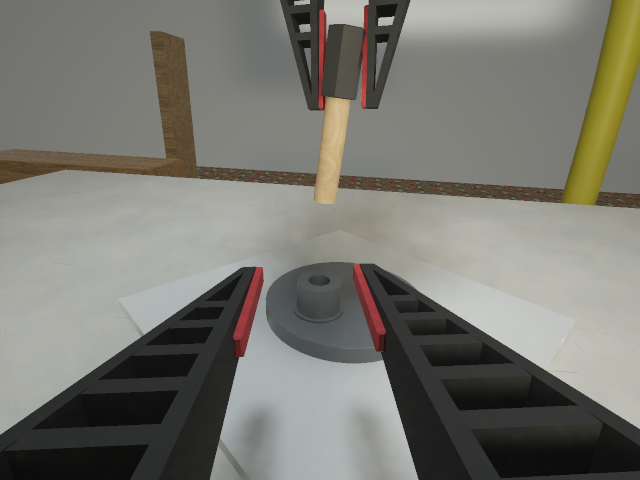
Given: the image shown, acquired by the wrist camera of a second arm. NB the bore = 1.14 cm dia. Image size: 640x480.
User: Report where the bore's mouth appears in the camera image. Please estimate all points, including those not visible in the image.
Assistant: (319, 280)

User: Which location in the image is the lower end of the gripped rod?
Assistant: (324, 200)

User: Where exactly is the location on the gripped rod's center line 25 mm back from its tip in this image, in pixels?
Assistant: (331, 149)

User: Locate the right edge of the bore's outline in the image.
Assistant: (330, 280)

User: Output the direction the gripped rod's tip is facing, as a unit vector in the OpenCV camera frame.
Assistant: [-0.12, 0.91, 0.39]

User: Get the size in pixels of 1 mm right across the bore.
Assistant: 1.9

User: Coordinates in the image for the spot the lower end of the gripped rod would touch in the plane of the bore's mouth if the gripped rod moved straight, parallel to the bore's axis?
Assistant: (321, 276)

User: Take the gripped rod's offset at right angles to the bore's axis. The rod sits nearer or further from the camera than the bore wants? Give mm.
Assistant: Further, 4 mm.

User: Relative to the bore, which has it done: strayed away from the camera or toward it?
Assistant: away

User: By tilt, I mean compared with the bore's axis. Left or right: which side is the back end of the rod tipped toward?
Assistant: Right

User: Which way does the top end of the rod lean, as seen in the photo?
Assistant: Right

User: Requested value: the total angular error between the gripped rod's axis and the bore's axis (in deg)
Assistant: 5.3
